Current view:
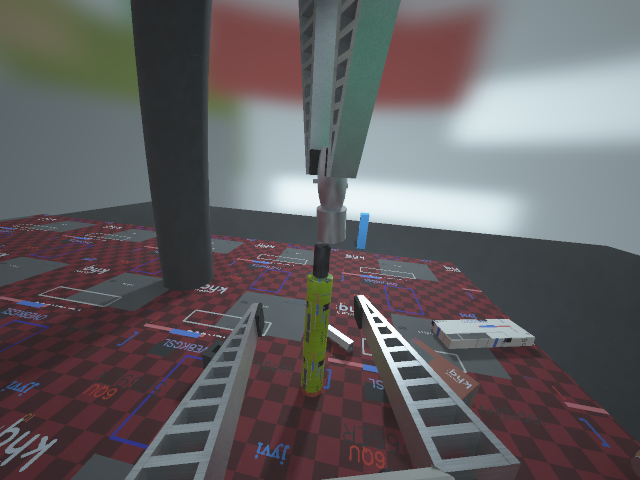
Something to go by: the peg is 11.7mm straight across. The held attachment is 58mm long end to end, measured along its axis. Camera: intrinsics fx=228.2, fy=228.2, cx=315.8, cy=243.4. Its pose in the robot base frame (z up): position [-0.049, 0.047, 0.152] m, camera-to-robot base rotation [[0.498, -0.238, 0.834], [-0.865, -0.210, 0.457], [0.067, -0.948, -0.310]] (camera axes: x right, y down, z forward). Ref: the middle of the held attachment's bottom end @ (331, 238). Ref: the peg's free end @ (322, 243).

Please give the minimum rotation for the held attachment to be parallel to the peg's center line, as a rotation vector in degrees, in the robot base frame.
[0, 9, 0]

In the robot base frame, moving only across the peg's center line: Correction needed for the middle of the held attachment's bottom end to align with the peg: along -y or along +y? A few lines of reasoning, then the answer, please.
Move right ≈ -5.3 mm, along [0.44, -0.90, 0.00]
Move to the far side ≈ -0.6 mm, along [0.90, 0.44, 0.00]
y: -5.3 × -0.9 + -0.6 × 0.44 = 4.5 mm
So: +y

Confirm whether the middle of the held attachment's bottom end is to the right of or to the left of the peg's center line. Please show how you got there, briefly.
Leading end at (331, 238), peg at (322, 243)
Gap along the axis ≈ 4.4 mm
Pushed straight on, it lands at (330, 244)
Its miss has a component of 7.5 px right
Scale that way ≈ 1.43 px/mm
Offset = 7.5 / 1.43 = 5.2 mm
So: Right

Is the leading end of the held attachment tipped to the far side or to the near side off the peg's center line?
Far side

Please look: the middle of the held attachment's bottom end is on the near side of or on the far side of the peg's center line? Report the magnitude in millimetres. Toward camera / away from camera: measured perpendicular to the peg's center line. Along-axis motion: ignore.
Hard to tell from this view: probably between 3.0 mm to the near side and 7.0 mm to the far side. I'd look again from closer, or from another side.

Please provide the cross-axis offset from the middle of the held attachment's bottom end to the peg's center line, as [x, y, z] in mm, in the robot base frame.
[-2.8, 4.5, 0.0]

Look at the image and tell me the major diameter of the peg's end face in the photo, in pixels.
13 px

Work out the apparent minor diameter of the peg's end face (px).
4 px

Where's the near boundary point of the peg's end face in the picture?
(322, 245)

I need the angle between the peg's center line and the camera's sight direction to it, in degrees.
72 deg

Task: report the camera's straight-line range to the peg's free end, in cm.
16.0 cm

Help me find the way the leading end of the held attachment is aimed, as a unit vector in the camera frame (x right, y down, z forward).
[0.01, 0.90, 0.45]

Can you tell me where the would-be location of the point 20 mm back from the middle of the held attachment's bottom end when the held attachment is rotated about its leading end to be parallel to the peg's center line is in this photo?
(333, 209)

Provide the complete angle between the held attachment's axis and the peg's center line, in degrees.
9 deg
